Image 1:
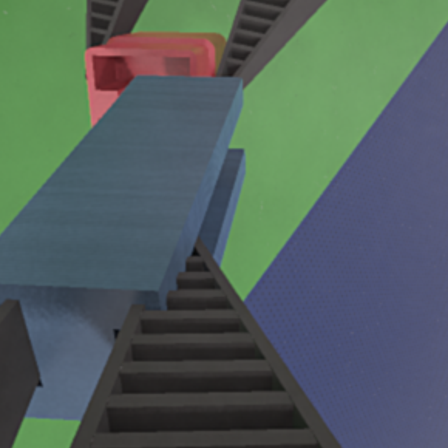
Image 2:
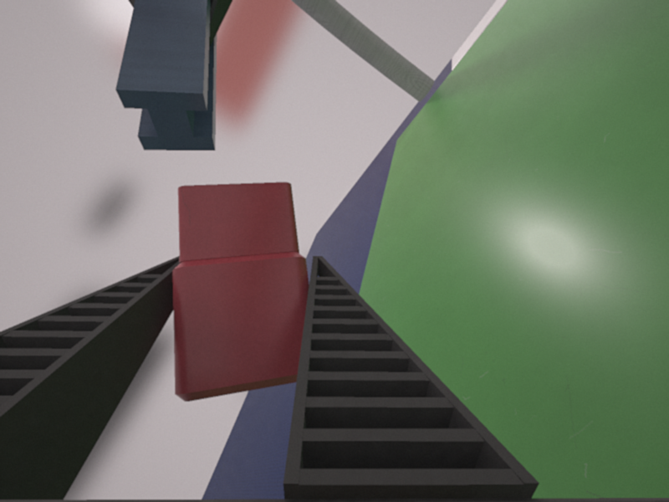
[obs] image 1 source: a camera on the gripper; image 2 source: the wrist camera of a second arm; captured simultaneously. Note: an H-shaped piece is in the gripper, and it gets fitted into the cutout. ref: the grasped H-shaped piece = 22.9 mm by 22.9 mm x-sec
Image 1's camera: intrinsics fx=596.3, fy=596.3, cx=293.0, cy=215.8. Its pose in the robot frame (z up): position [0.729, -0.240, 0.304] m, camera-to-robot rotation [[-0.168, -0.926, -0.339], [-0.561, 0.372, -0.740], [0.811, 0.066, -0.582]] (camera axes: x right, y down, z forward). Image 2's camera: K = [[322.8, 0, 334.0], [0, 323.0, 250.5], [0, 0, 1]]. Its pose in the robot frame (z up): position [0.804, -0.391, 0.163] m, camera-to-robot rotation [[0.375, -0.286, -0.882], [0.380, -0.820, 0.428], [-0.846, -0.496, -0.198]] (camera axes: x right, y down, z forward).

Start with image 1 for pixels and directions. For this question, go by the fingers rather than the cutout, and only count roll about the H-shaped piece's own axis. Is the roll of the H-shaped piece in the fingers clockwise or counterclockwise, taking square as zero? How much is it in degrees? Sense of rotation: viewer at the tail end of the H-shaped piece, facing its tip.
Counterclockwise, 1°
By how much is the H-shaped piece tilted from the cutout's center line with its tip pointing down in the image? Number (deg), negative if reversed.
-12
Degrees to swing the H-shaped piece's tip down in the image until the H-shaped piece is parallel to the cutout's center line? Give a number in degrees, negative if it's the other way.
12
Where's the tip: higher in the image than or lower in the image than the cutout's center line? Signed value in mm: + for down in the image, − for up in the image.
-0.6
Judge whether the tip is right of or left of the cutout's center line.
Right
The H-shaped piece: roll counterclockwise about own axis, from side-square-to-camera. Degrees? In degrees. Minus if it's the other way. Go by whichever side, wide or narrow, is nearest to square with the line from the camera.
28
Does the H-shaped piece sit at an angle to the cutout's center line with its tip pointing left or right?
Right
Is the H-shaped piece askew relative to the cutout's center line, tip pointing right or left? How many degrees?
Right, 2°
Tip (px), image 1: [193, 125]
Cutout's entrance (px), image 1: [143, 105]
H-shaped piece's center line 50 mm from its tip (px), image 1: [129, 254]
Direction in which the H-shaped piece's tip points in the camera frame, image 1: [0.06, -0.53, 0.85]
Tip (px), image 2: [171, 123]
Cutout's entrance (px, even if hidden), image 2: [240, 206]
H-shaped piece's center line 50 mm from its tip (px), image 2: [180, 31]
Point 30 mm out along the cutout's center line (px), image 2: [234, 123]
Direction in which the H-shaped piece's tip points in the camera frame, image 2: [0.15, 0.88, -0.44]
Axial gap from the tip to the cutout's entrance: 28.8 mm
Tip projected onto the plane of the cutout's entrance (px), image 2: [173, 208]
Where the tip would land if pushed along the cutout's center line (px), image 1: [213, 103]
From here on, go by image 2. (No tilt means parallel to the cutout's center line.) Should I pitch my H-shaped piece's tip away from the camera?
Yes.
